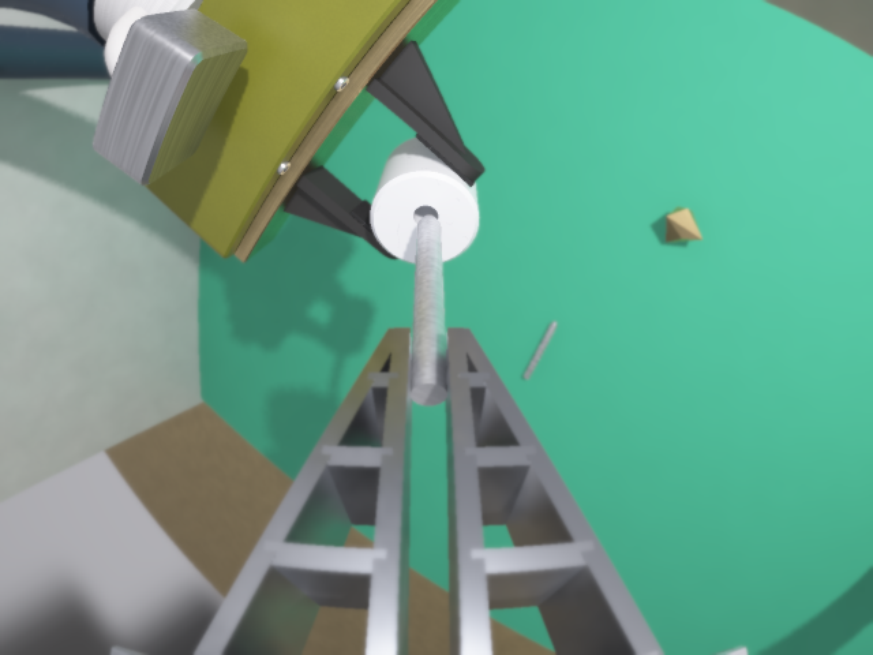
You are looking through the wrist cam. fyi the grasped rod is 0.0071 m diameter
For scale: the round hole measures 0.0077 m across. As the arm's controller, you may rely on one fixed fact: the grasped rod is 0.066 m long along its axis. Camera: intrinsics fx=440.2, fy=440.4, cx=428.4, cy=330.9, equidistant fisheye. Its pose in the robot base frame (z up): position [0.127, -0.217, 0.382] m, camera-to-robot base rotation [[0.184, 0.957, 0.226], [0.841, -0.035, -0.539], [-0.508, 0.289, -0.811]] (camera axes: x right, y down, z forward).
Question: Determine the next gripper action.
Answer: Tilt the grasped rod's tail end 2.6 degrees to the left, pivoting on its tip. Move the grasped rod 1.0 mm to the left and 0.9 mm toward the viewer. Then push it straight in.

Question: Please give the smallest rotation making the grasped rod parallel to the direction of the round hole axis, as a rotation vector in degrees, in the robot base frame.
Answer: [2, -1, -1]

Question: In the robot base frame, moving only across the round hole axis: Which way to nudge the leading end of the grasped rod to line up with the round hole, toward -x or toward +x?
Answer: -x

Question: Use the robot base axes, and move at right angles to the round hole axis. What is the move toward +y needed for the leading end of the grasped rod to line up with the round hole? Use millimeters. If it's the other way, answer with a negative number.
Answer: -0.4

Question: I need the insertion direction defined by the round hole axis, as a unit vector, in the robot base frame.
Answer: [-0.50, -0.32, -0.80]

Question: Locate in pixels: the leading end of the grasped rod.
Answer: (428, 219)

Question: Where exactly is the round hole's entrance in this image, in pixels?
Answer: (425, 216)

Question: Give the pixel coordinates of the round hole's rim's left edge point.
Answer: (413, 215)

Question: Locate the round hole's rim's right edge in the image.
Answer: (438, 217)

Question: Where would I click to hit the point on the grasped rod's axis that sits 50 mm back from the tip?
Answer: (428, 336)

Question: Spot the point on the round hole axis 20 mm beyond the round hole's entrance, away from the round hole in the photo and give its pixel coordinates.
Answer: (421, 253)

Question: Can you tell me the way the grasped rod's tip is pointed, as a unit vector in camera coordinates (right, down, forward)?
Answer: [0.00, -0.70, 0.72]

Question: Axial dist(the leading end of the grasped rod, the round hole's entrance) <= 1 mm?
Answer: Yes

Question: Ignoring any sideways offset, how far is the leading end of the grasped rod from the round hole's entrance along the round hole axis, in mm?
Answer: 0.2 mm

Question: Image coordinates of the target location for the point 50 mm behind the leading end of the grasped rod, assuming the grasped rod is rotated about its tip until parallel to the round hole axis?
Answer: (418, 337)

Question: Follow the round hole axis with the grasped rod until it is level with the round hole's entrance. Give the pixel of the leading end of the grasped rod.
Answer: (428, 219)
